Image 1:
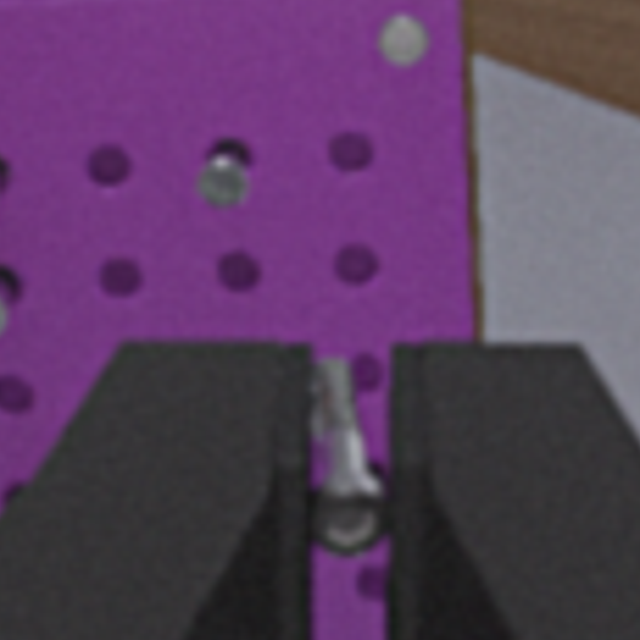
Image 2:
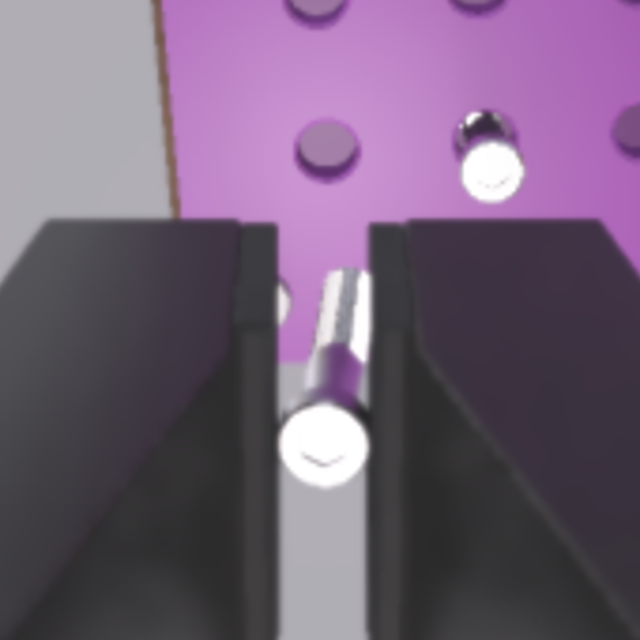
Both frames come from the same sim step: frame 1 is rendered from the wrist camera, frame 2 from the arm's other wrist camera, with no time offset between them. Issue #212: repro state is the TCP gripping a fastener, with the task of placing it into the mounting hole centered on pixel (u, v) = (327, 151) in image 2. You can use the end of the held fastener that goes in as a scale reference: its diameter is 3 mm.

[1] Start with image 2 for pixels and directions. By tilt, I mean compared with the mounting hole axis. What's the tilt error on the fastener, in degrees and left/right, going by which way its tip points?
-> 4° right
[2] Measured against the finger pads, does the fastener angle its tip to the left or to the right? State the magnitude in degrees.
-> right, 4°
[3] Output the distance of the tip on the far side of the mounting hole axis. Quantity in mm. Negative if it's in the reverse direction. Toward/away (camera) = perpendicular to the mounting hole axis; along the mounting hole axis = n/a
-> -4.1
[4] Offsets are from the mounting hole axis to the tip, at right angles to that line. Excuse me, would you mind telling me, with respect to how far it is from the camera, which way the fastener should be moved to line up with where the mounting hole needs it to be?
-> Farther from the camera
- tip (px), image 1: (330, 375)
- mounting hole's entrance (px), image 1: (350, 154)
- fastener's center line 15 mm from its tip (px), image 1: (343, 476)
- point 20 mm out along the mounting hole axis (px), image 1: (348, 223)
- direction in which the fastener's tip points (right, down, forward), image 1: [-0.09, -0.18, 0.98]
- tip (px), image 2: (348, 289)
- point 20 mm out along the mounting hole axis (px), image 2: (327, 239)
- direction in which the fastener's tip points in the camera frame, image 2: [0.07, -0.38, 0.92]
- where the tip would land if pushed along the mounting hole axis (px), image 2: (342, 97)
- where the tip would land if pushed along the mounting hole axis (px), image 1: (338, 194)
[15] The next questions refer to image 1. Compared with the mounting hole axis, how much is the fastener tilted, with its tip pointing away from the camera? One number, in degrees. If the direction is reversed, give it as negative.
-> 1
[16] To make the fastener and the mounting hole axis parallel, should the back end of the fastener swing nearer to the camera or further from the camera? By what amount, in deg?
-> further, 1°
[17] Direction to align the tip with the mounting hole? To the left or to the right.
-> right
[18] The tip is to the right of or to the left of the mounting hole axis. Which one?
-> left
